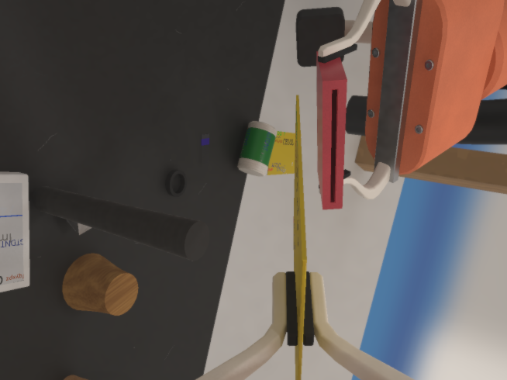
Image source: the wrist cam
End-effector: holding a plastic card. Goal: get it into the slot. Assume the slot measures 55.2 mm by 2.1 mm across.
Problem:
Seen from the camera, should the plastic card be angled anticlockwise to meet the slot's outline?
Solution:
Yes
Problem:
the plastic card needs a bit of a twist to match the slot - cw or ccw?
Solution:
ccw
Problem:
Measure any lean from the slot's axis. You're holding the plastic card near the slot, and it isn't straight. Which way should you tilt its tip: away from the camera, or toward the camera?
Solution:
toward
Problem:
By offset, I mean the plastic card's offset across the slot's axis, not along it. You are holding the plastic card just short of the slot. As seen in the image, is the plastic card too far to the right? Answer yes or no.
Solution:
No
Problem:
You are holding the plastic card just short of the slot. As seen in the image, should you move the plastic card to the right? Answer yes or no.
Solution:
Yes
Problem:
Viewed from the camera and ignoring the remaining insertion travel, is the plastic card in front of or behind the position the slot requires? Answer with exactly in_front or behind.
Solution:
in_front
